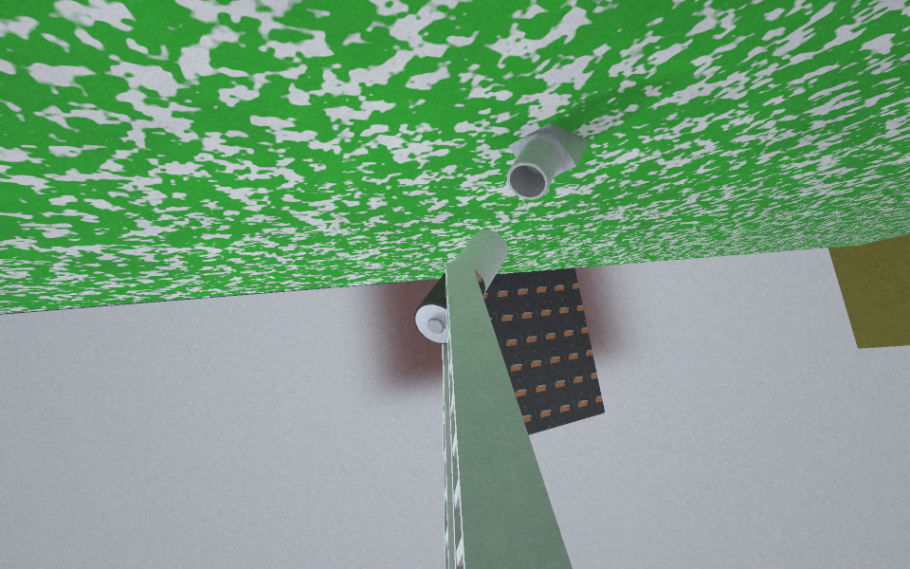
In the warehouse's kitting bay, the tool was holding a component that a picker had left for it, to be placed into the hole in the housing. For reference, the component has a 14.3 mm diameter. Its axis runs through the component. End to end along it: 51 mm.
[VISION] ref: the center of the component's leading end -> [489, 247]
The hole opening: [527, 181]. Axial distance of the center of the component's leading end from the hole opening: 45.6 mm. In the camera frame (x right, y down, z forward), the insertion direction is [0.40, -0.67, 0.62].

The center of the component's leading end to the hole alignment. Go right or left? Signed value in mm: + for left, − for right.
-0.2
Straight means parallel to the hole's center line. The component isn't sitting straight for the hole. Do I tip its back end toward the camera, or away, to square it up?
Away
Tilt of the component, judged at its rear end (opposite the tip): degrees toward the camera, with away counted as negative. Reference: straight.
14°
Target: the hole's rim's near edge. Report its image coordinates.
[535, 168]
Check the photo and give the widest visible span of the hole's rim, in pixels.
36
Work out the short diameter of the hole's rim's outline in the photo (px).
30
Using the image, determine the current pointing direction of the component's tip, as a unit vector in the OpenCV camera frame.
[0.35, -0.49, 0.79]
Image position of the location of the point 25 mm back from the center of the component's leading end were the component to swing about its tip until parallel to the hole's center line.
[462, 294]
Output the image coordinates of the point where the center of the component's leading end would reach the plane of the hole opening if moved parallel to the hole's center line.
[526, 181]
